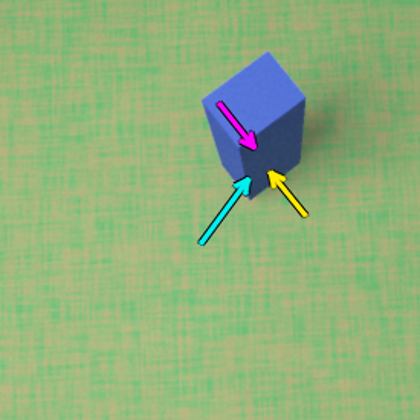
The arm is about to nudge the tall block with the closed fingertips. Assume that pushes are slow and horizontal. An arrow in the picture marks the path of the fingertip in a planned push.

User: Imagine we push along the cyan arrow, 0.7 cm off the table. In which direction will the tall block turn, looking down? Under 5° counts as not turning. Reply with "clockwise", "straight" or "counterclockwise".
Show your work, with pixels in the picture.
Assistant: The push goes from (201, 242) to (247, 179).
In the picture, it goes mostly up.
The center of mass is at (257, 136). Projected to the push's height, it's at (260, 160).
The push's line passes through the center of mass.
Pushing up, through the center of mass, slides it with almost no turn.
Answer: straight
